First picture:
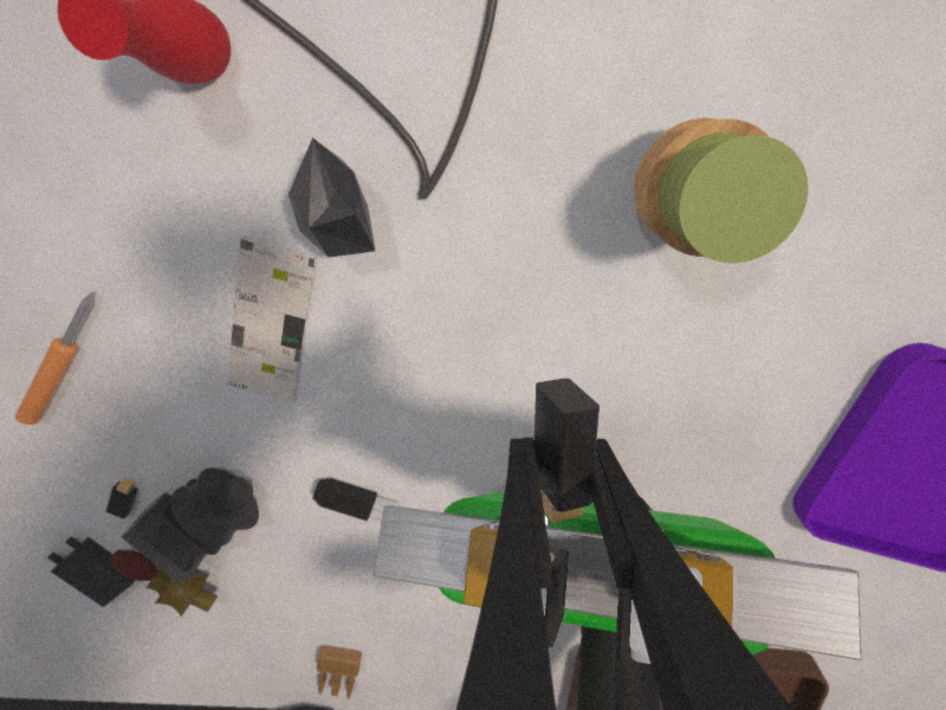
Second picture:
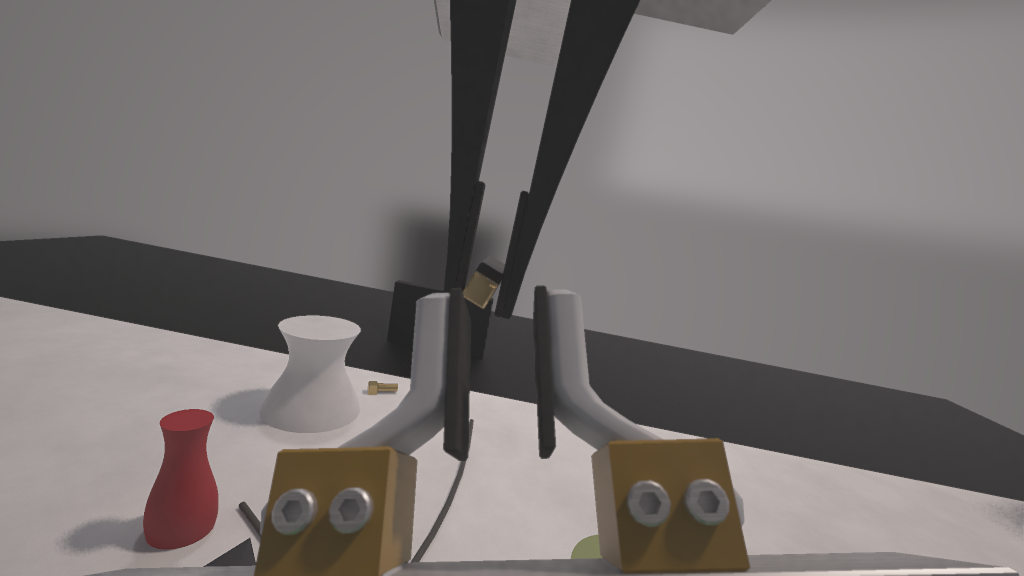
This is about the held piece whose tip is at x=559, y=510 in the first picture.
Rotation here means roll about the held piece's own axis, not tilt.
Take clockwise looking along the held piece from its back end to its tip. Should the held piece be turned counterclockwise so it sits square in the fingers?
No
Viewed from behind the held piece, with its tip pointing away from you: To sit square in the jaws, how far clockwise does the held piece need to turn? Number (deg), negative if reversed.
+19.2
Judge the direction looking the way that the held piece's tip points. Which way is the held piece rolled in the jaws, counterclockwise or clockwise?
Counterclockwise
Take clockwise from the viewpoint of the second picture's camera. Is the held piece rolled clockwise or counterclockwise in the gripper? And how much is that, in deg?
19.2° clockwise
